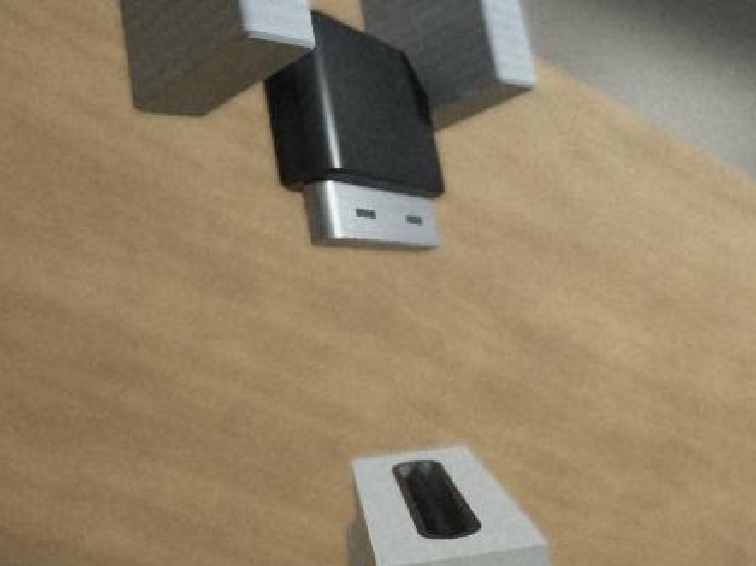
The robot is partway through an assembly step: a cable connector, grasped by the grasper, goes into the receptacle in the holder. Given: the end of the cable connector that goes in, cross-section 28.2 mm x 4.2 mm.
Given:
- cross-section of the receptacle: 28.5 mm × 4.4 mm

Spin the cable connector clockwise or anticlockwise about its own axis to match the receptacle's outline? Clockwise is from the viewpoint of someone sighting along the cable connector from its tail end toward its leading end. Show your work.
Across its leading end, its midline runs from (368, 250) to (396, 243)
Matched to the receptacle, that would run from (366, 249) to (398, 244)
So it's rolled about 35° clockwise
Answer: Anticlockwise
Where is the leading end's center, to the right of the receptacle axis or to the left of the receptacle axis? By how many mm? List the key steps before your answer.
Leading end at (382, 247), receptacle at (431, 493)
Gap along the axis ≈ 28.2 mm
Pushed straight in, it lands at (400, 471)
Its miss has a component of 28.9 px to the left
Scale that way ≈ 8.39 px/mm
Offset = 28.9 / 8.39 = 3.4 mm
Answer: Left, 3.4 mm
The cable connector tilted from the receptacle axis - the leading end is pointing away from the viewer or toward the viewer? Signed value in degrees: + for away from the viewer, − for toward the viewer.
-9
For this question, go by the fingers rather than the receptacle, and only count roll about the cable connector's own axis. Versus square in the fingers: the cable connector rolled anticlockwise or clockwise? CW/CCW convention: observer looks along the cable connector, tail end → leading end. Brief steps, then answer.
Across its leading end, its midline runs from (368, 250) to (396, 243)
Square in the fingers, that would run from (371, 250) to (393, 243)
So it's rolled about 16° anticlockwise
Answer: Anticlockwise
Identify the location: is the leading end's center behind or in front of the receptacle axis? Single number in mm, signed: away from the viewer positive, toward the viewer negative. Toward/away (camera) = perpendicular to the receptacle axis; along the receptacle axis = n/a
10.8
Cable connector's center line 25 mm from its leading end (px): (348, 63)
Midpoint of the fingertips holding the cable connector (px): (355, 99)
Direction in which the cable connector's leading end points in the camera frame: [0.19, 0.96, -0.19]
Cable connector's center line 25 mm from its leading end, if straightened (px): (366, 52)
